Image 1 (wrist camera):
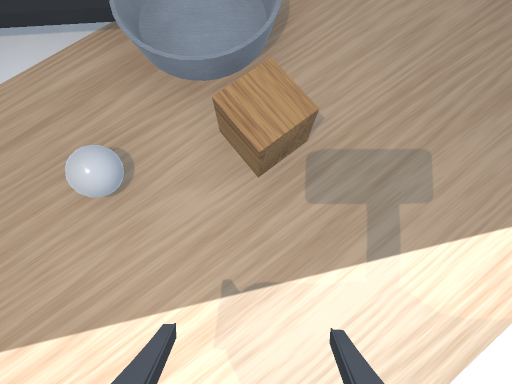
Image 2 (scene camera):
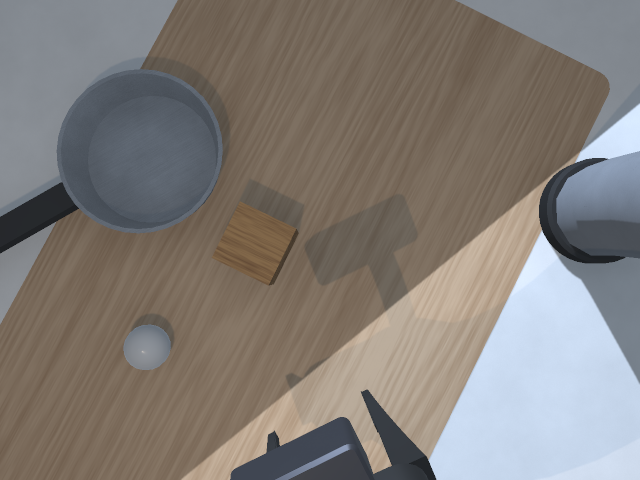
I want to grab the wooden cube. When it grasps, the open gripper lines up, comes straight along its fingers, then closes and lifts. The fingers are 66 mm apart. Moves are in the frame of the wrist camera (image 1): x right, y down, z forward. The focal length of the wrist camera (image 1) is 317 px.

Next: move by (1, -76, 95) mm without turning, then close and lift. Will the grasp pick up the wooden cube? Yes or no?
No

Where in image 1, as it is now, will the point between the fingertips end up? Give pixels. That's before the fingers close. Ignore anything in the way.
(255, 170)
